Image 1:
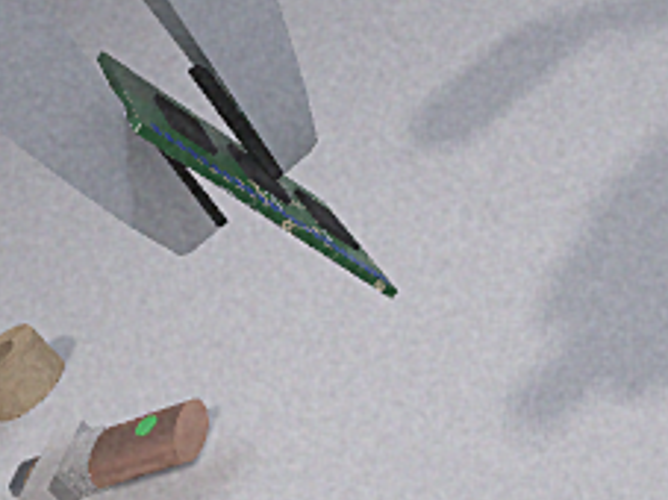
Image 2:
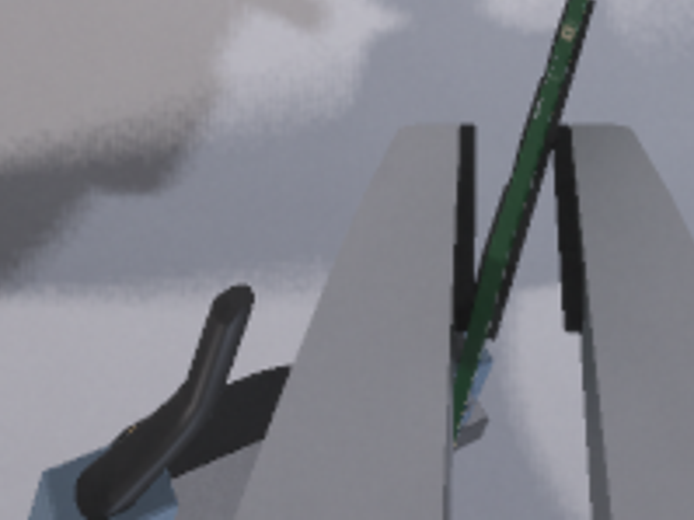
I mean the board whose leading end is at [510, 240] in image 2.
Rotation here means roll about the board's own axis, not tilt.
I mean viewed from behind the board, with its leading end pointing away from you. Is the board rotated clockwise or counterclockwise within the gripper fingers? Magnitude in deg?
18° clockwise

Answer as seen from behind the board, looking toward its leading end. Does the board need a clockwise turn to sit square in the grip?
no

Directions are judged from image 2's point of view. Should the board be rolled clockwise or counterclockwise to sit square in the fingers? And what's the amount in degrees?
18° counterclockwise
